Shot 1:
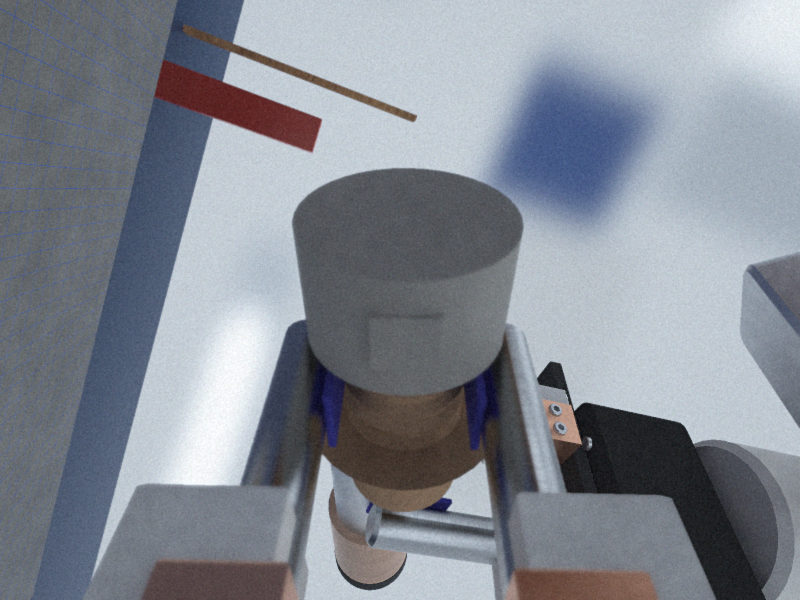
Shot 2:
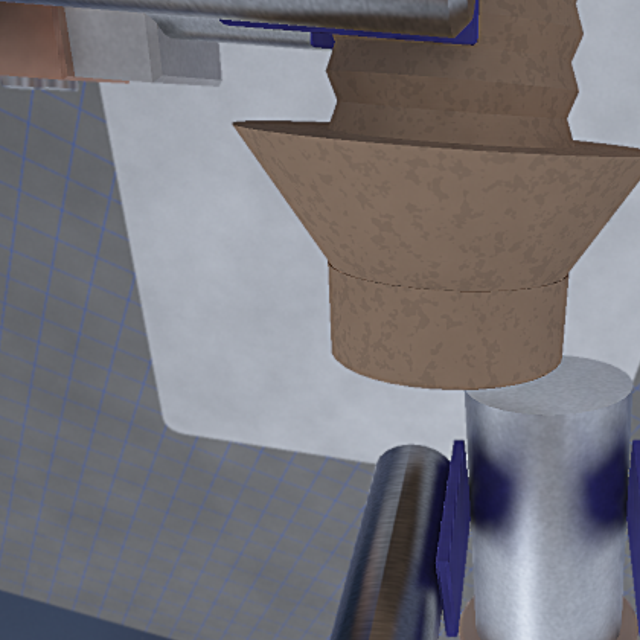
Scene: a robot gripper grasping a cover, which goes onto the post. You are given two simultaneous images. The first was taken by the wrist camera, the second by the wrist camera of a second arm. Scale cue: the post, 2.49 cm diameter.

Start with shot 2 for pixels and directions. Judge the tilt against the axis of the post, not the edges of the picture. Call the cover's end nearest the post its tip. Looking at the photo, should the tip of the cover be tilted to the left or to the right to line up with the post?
To the right.
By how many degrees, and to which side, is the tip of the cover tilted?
4° to the left
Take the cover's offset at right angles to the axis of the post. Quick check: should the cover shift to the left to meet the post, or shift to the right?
It should shift to the right.
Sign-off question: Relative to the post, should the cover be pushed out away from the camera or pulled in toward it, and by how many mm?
Out away from the camera, 10.1 mm
